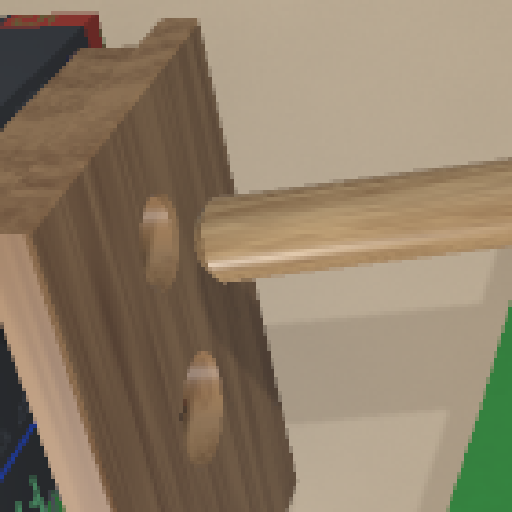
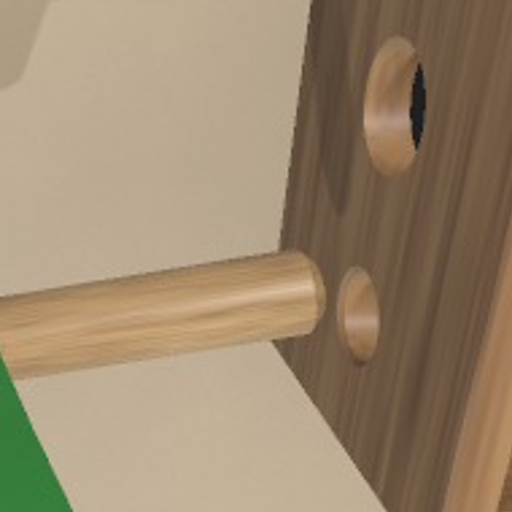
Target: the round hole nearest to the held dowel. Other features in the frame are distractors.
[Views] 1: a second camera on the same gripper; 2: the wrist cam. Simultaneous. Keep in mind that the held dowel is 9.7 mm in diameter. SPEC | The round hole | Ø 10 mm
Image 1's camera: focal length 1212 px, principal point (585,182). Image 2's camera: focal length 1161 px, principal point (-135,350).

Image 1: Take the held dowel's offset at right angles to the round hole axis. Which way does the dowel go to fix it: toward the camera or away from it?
Toward the camera, 3.8 mm.
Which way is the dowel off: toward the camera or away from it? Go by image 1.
Away from the camera, 3.8 mm.
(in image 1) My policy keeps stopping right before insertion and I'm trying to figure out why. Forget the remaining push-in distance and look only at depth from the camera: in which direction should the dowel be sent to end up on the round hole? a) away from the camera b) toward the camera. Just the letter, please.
b
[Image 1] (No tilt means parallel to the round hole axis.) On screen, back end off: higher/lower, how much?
Higher, 5°
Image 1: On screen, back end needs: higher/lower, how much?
Lower, 5°
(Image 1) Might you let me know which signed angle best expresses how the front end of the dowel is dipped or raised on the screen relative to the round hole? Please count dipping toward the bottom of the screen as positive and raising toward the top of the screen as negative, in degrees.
+5°
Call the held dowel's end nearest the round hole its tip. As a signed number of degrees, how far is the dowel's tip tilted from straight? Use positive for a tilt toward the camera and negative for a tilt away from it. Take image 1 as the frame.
-5°
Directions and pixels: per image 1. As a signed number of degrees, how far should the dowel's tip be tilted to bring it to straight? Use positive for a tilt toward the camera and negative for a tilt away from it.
+5°
